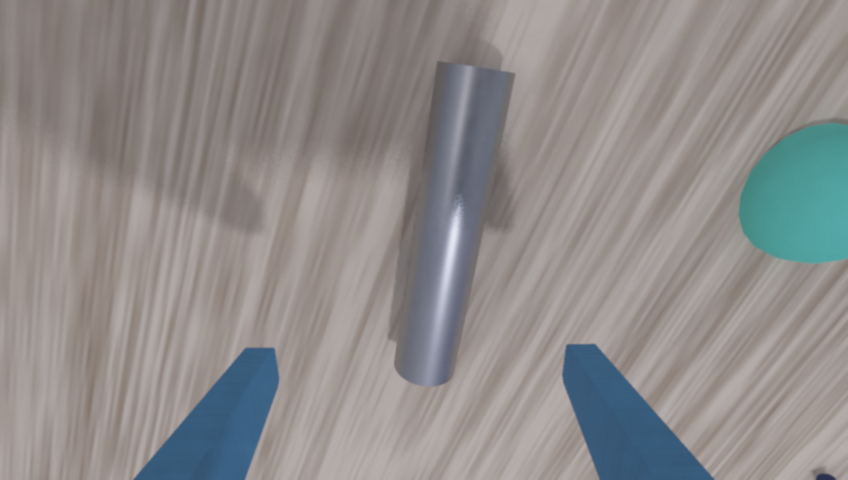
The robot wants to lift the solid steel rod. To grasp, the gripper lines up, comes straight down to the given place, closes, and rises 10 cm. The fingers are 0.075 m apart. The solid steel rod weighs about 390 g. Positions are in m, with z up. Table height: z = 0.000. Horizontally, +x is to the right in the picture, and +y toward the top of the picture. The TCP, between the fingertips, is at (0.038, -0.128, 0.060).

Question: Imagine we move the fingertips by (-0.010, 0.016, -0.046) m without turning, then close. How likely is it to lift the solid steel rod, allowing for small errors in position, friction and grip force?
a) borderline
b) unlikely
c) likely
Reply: a
